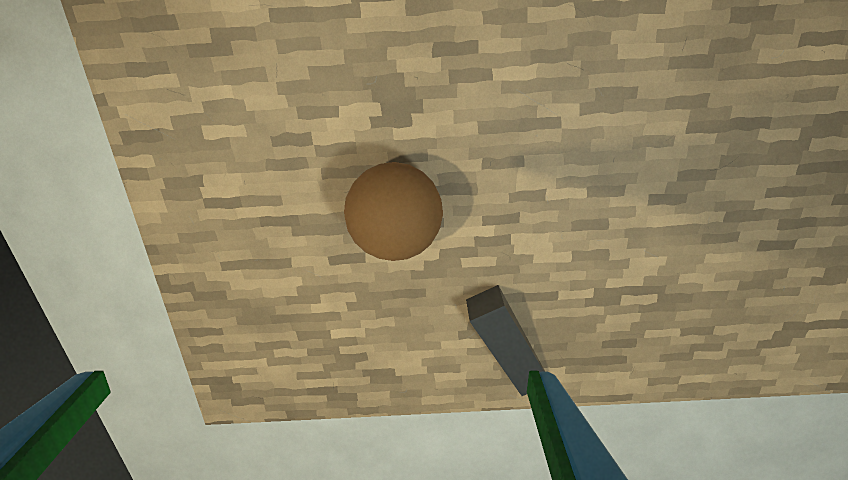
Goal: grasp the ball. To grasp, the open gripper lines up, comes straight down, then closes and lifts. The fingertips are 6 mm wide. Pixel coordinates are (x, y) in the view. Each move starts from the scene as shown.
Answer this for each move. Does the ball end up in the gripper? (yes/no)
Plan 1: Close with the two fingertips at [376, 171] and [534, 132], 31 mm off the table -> no
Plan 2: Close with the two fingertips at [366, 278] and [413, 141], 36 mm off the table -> yes
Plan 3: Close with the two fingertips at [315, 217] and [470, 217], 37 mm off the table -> yes
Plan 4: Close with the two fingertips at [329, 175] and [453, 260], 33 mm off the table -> yes
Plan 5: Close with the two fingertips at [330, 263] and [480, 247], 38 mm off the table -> no
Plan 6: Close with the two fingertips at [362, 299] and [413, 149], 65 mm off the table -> no
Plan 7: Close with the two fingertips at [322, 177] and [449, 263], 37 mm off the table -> yes
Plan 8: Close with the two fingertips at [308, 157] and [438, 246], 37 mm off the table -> yes
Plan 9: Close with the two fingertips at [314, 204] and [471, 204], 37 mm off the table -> yes
